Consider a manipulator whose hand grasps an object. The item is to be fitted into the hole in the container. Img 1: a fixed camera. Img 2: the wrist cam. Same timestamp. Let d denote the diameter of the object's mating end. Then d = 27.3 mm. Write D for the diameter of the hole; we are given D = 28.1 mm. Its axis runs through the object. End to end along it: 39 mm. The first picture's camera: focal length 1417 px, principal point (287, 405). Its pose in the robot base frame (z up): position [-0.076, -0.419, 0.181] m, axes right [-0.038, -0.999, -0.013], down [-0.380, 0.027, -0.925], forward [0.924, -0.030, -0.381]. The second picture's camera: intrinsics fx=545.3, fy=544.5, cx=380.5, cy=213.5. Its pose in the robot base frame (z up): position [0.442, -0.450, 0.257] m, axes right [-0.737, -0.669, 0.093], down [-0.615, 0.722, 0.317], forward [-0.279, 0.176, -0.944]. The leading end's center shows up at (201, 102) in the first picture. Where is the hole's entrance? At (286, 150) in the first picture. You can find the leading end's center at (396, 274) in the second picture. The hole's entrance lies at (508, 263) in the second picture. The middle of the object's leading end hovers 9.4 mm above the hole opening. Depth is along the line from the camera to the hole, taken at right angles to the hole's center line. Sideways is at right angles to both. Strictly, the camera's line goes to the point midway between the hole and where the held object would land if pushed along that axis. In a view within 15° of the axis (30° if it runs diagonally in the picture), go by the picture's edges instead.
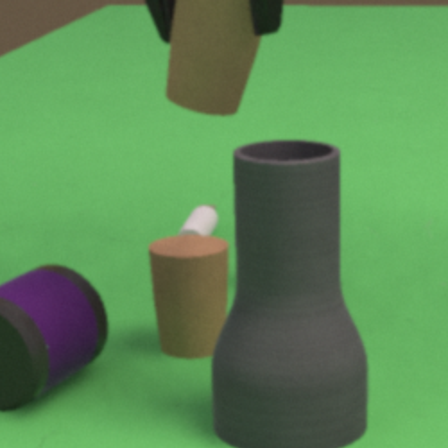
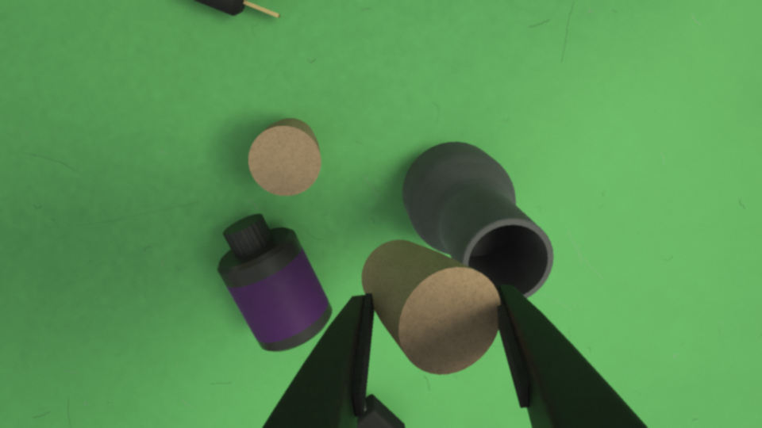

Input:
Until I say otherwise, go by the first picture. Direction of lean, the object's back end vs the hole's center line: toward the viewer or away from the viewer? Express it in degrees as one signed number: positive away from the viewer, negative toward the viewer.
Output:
-7
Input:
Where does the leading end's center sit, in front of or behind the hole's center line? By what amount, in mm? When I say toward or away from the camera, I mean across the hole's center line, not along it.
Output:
Behind, 30.6 mm
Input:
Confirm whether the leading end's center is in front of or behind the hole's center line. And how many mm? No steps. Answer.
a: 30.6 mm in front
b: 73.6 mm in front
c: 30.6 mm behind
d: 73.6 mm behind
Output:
c
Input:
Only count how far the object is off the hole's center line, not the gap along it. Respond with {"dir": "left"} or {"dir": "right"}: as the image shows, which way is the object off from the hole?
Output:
{"dir": "left"}
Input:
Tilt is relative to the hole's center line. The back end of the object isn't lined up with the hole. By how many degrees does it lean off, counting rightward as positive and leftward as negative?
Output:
+14°
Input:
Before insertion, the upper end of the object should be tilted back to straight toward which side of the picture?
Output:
Left
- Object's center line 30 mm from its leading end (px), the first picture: (221, 9)
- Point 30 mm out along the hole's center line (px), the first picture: (285, 48)
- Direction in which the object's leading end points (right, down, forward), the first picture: [-0.23, 0.86, 0.46]
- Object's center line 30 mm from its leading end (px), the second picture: (436, 308)
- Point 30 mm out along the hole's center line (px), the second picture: (540, 304)
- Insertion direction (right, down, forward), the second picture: [-0.09, -0.32, 0.94]
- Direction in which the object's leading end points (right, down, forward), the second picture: [-0.33, -0.20, 0.92]
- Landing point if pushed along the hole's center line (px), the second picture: (392, 263)
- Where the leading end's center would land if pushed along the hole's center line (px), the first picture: (202, 131)
